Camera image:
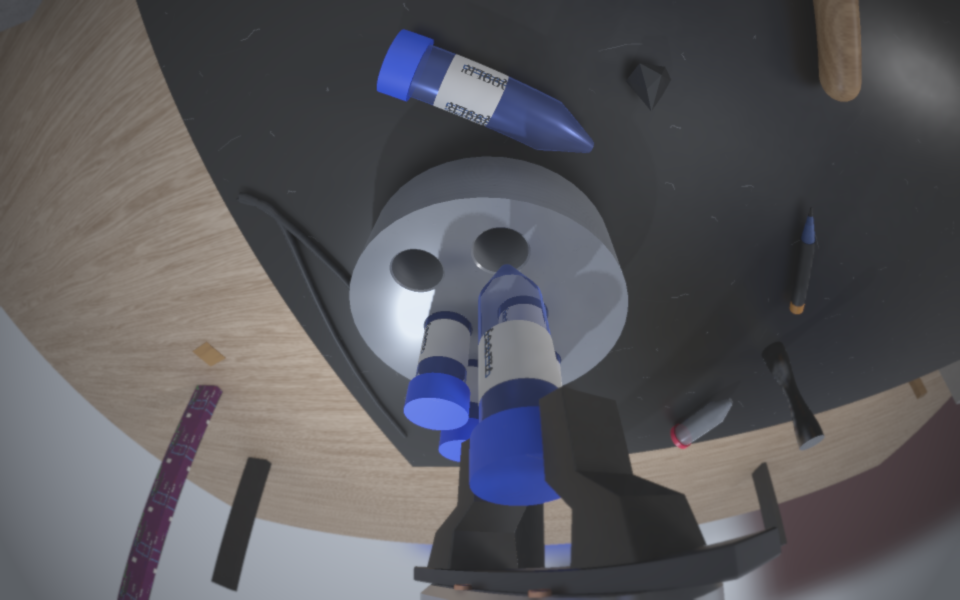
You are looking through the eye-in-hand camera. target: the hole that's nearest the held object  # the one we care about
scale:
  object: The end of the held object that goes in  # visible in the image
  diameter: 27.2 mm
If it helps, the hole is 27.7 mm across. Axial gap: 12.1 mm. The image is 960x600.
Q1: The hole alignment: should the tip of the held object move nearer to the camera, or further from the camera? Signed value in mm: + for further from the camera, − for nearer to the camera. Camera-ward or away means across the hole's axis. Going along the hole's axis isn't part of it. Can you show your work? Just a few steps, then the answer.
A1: Leading end at (506, 270), hole at (500, 252)
Gap along the axis ≈ 12.1 mm
Pushed straight in, it lands at (506, 254)
Its miss has a component of 2.8 px further from the camera
Scale that way ≈ 1.62 px/mm
Offset = 2.8 / 1.62 = 1.7 mm
Answer: -1.7
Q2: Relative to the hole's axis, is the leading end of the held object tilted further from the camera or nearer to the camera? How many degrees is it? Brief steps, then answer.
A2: If it were straight, the held object would be seen about 39° from end-on
It's seen about 33° from end-on
Its rear end leans 39 - 33 = 6° nearer to the camera, so its leading end points further from the camera
Answer: further, 6°
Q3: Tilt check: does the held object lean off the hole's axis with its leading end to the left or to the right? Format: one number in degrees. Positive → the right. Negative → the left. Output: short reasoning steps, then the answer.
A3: Leading end at (506, 270)
50 mm back along its center line: (515, 343)
If it were straight, that would be at (506, 353)
The difference has a component of 8.3 px to the right
At about 2.67 px/mm, that's 8.3 / 2.67 = 3.1 mm
Its rear end leans asin(3.1 / 50) = 4° that way, so its leading end points to the left
Answer: -4
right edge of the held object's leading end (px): (513, 270)
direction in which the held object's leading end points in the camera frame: [-0.01, -0.60, 0.80]
